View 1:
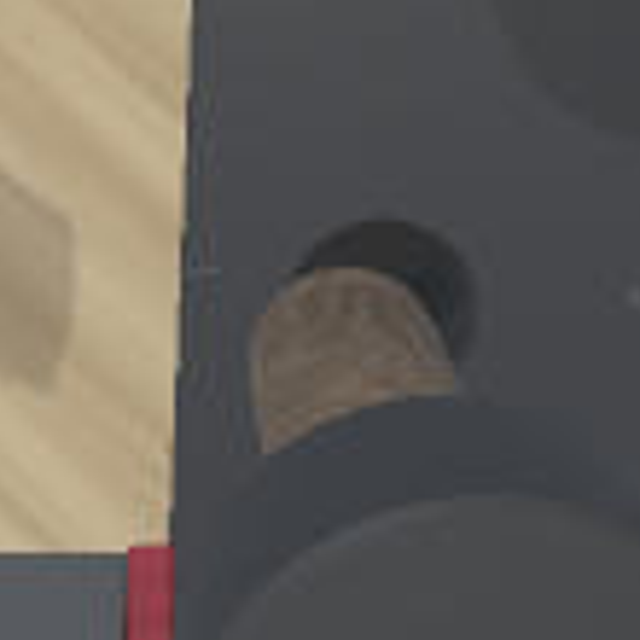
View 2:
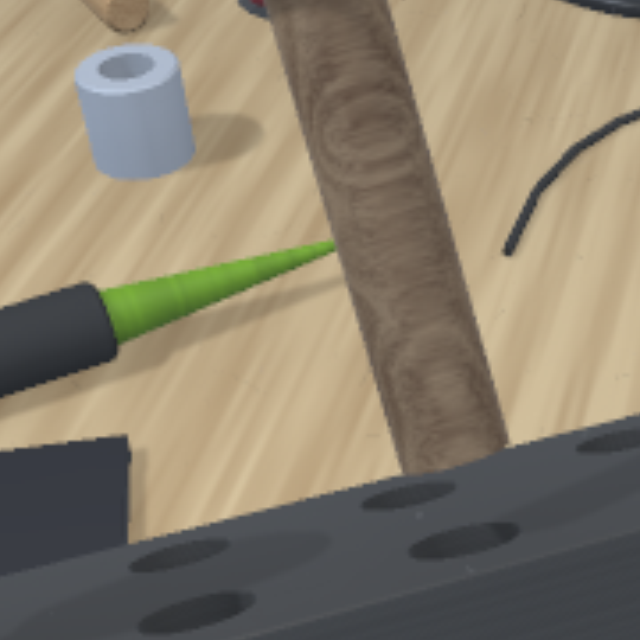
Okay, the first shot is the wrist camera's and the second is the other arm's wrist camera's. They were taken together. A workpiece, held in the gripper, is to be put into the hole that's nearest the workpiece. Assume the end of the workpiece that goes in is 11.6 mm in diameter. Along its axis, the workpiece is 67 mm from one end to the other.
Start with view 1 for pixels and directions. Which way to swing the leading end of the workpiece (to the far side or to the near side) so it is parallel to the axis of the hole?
Near side
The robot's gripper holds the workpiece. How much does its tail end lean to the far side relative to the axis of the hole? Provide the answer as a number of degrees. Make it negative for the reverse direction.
-3
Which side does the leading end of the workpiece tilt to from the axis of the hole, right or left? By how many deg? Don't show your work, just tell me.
Left, 3°
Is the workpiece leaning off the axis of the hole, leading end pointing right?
No
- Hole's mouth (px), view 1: [382, 312]
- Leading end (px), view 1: [344, 359]
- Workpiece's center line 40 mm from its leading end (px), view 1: [409, 563]
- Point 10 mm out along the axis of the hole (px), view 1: [390, 357]
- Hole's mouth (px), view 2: [464, 540]
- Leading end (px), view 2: [455, 456]
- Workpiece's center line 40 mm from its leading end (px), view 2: [345, 68]
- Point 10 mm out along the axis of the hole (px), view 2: [444, 449]
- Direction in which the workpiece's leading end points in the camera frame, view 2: [0.26, 0.95, 0.18]
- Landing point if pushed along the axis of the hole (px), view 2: [474, 544]
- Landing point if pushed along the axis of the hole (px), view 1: [339, 316]
